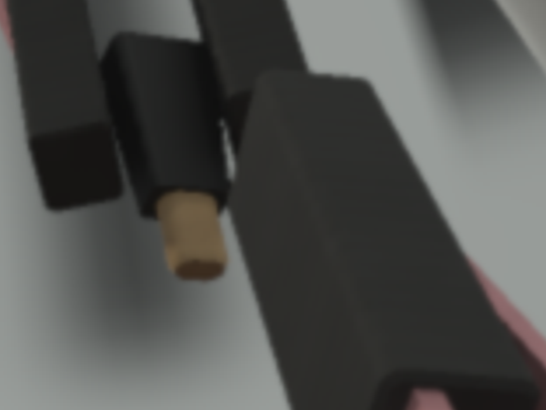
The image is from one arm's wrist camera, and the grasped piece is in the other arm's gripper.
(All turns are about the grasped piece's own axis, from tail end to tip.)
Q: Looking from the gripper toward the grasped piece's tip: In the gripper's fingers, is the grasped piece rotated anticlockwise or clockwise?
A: anticlockwise

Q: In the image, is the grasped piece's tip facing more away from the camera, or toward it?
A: toward

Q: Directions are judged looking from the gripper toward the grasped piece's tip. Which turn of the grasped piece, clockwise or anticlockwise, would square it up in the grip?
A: clockwise
